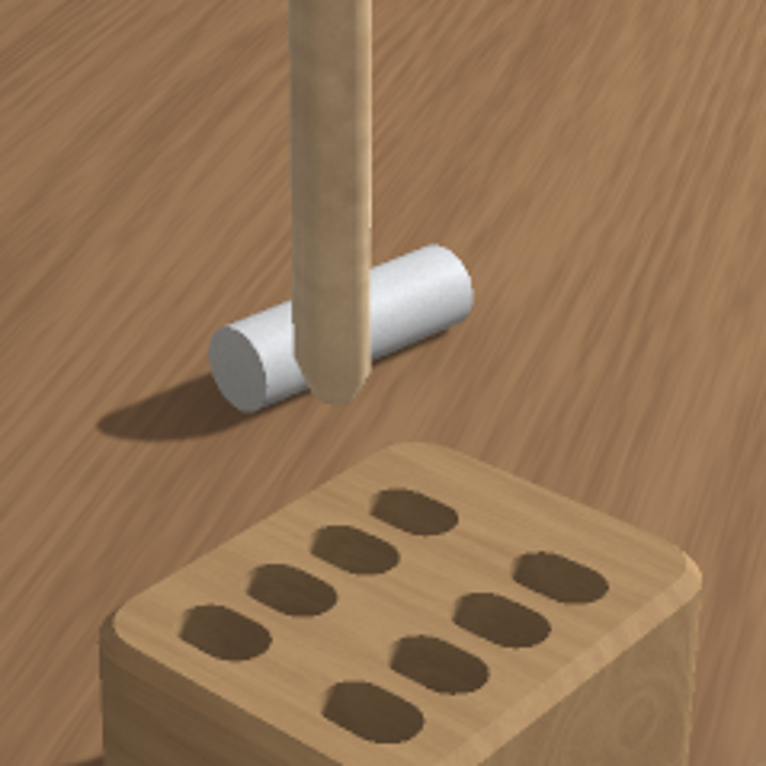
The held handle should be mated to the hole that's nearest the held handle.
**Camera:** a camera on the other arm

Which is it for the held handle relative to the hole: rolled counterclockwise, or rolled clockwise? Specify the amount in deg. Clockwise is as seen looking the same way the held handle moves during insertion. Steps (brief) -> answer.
Across its leading end, its midline runs from (314,395) to (348,387)
Matched to the hole, that would run from (319,398) to (343,384)
So it's rolled about 24° clockwise
=> 24° clockwise

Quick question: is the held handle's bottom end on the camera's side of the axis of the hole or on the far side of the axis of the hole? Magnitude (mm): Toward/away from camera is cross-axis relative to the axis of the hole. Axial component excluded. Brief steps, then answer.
Leading end at (331,391), hole at (352,549)
Gap along the axis ≈ 21.6 mm
Pushed straight in, it lands at (331,549)
Its miss has a component of 0.2 px away from the camera
Scale that way ≈ 4.56 px/mm
Offset = 0.2 / 4.56 = 0.0 mm
=> 0.0 mm

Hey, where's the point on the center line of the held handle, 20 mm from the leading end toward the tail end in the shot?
(330,237)

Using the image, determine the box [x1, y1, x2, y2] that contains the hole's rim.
[305, 525, 399, 575]

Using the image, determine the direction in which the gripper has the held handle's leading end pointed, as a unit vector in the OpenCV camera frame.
[0.04, 0.91, 0.41]

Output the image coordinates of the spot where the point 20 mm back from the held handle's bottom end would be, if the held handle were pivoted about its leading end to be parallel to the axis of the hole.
(331,235)
